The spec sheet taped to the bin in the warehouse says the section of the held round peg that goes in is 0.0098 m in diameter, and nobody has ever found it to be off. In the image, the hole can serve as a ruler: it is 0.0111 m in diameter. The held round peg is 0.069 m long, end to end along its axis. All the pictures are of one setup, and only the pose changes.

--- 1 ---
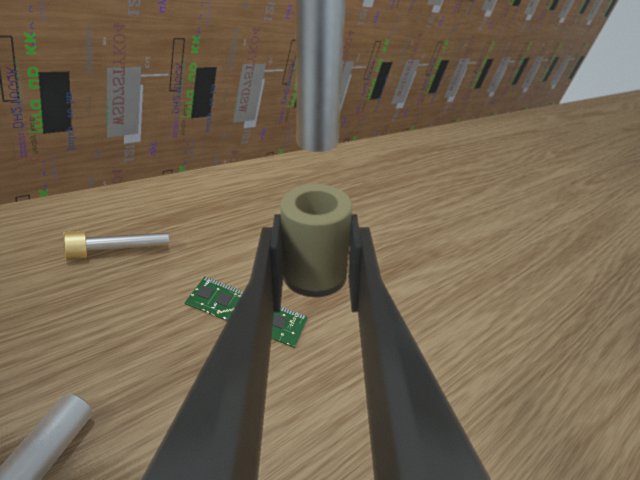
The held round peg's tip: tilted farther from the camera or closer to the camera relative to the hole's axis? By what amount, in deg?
0°
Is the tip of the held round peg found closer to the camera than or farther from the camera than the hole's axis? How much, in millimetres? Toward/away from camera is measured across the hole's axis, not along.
0 mm
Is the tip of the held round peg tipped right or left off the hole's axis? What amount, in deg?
0°
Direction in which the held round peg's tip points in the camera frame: [-0.02, 0.78, 0.62]

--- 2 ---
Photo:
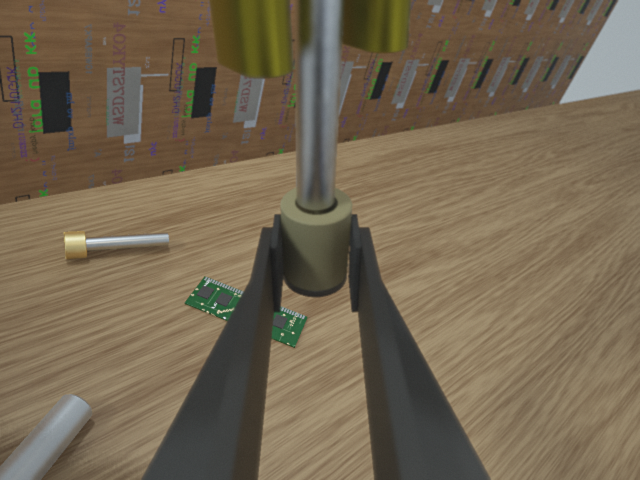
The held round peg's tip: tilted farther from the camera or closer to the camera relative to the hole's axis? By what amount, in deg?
0°
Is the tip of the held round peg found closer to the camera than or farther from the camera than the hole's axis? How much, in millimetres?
0 mm
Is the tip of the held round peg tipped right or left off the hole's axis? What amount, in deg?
0°
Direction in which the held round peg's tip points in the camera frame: [-0.02, 0.78, 0.62]

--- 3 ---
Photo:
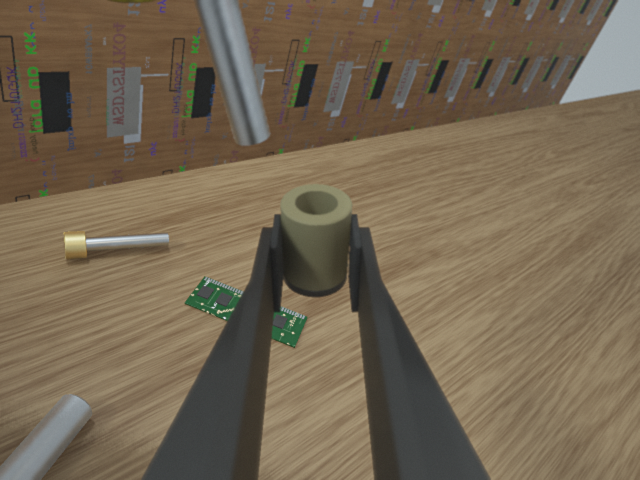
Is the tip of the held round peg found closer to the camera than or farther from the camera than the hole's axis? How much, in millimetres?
18 mm farther
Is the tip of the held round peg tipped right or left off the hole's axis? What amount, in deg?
10° right
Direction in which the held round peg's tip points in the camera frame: [0.16, 0.77, 0.62]

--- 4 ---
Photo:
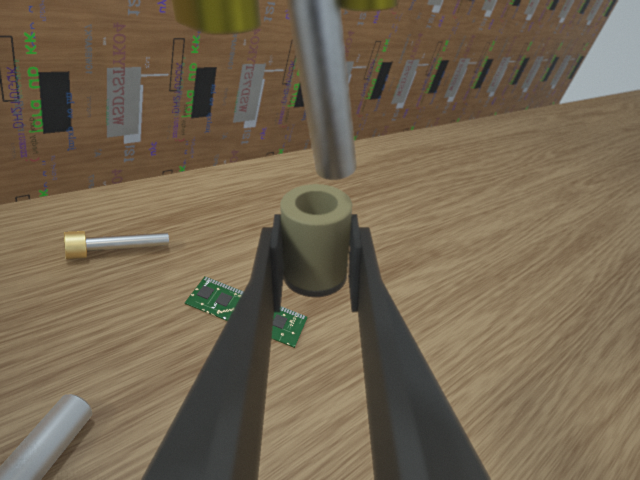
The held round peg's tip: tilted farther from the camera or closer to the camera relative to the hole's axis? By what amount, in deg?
6° farther
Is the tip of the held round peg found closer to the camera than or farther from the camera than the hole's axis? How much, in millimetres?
2 mm closer
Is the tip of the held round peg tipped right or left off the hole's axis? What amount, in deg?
9° right
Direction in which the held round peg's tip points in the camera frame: [0.14, 0.71, 0.69]

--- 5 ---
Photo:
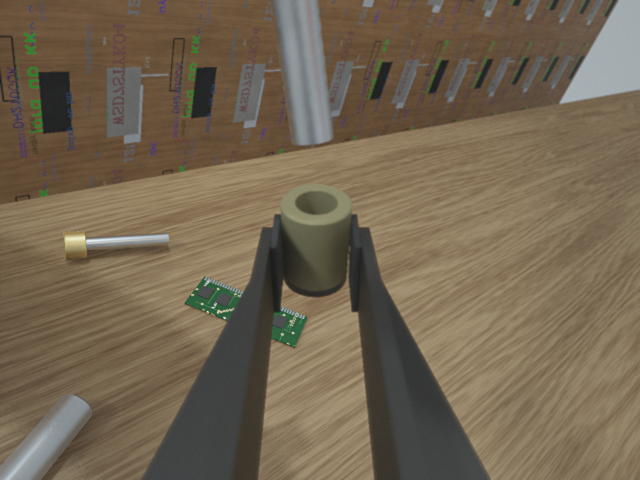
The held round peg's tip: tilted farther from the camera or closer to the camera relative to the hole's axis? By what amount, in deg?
15° closer
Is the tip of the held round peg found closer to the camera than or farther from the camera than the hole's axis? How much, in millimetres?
1 mm closer
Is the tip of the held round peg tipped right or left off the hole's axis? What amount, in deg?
8° right
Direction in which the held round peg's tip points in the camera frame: [0.13, 0.91, 0.39]

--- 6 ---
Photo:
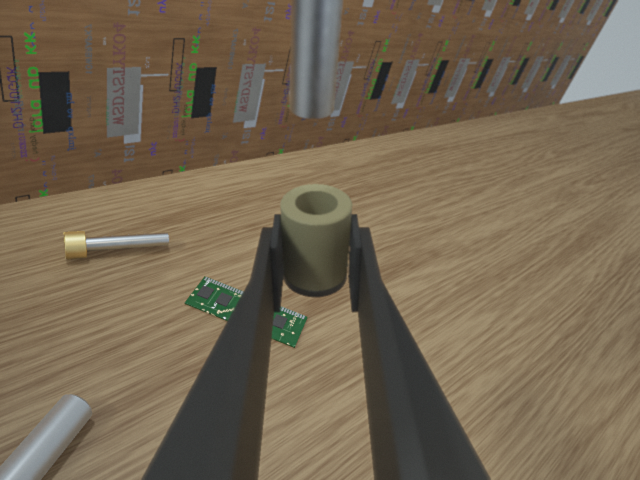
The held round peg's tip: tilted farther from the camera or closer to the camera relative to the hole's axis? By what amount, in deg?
3° farther
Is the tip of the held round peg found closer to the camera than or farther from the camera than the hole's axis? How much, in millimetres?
2 mm closer
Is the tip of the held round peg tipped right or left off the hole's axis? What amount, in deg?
2° left
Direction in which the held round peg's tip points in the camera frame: [-0.06, 0.75, 0.66]
